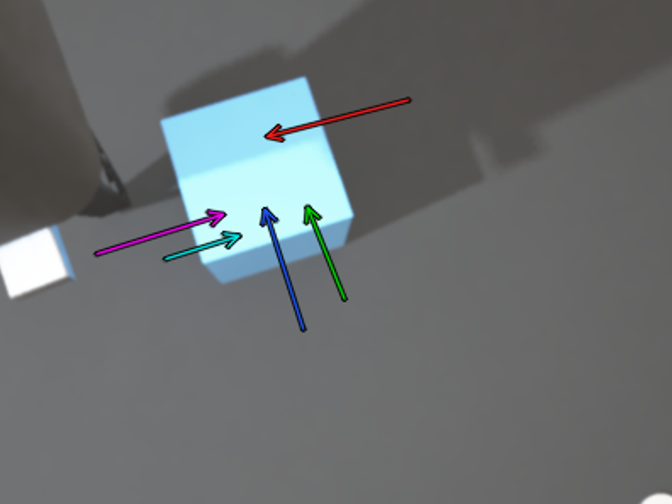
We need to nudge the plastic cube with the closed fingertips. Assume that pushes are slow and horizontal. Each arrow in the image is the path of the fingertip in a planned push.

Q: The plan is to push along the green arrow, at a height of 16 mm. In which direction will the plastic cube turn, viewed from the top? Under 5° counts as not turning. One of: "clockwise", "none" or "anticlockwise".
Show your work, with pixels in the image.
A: The push goes from [344, 299] to [307, 207].
In the image, it goes mostly up.
The center of mass is at [260, 188]. Projected to the push's height, it's at [261, 194].
The push's line passes right of the center of mass.
Pushing up, right of the center of mass, turns it counterclockwise.
Answer: anticlockwise
